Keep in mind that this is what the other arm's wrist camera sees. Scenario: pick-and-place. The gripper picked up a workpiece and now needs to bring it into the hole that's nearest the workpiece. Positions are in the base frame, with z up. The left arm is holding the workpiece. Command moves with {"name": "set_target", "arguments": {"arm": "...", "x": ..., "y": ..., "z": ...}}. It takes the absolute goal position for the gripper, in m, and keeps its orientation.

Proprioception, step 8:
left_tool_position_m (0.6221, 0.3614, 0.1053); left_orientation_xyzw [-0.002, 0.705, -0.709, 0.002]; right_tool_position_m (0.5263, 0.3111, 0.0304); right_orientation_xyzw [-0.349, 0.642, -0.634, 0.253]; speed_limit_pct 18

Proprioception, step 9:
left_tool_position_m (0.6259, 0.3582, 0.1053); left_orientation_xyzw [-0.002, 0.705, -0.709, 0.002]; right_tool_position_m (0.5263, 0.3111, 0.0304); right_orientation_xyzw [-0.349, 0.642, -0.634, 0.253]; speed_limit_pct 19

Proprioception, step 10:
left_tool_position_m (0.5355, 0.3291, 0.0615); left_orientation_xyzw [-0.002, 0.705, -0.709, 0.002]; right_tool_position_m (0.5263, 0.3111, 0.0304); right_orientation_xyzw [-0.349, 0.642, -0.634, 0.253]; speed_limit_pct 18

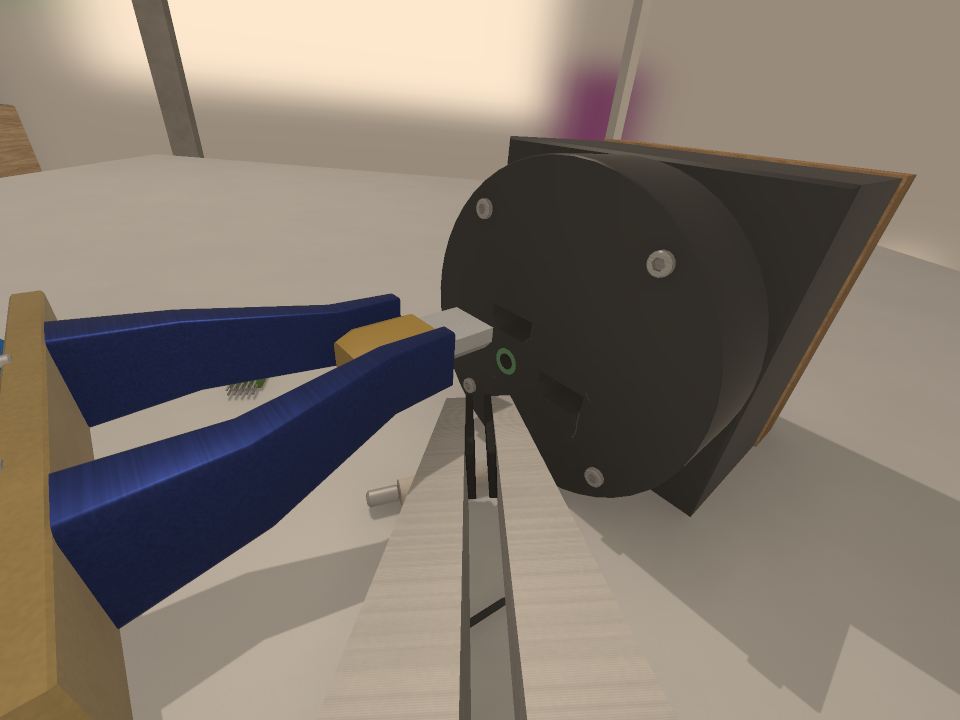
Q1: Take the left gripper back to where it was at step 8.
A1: {"name": "set_target", "arguments": {"arm": "left", "x": 0.6221, "y": 0.3614, "z": 0.1053}}
